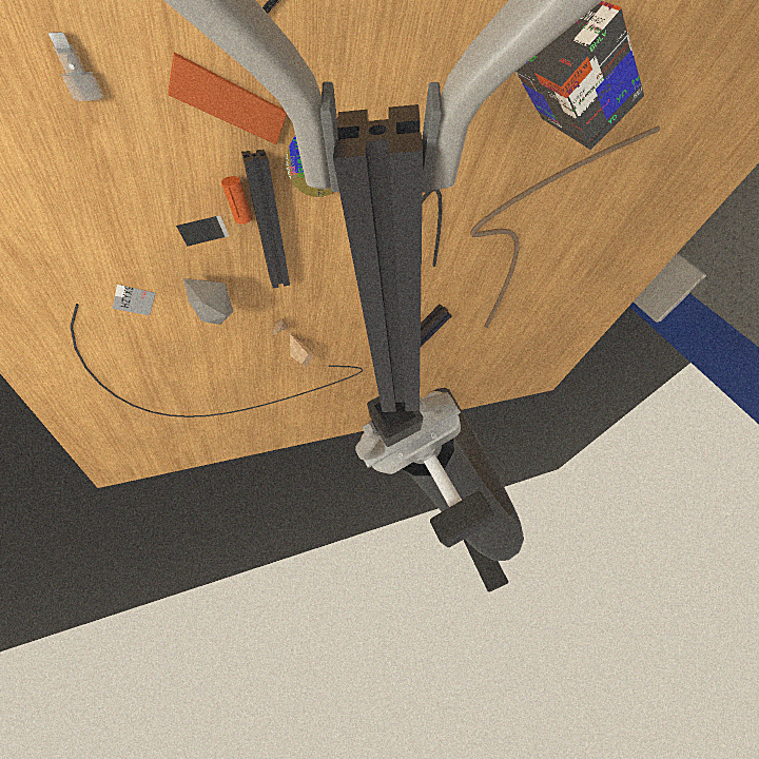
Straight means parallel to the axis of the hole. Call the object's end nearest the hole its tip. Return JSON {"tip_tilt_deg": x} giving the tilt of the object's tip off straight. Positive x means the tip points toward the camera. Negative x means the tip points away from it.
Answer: {"tip_tilt_deg": 6}
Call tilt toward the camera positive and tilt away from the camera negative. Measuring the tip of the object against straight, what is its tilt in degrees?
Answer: +6°
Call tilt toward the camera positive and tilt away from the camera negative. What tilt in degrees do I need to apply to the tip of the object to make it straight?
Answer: -6°
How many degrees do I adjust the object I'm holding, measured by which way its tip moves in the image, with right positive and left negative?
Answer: -3°
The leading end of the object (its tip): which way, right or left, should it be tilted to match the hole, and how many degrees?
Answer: Left, 3°
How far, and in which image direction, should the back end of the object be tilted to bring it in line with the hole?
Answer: 3° to the right
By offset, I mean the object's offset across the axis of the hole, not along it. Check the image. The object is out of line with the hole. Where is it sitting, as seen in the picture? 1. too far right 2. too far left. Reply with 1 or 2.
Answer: 1
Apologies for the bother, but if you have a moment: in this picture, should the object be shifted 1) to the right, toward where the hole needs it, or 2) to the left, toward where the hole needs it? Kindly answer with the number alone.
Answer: 2
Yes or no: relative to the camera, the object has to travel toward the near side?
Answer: No
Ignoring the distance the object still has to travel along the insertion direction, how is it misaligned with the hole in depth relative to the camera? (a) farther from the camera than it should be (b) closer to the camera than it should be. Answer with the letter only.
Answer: b
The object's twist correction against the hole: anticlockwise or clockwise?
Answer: The twist correction is anticlockwise.
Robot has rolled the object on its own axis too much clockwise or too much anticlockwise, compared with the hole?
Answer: clockwise
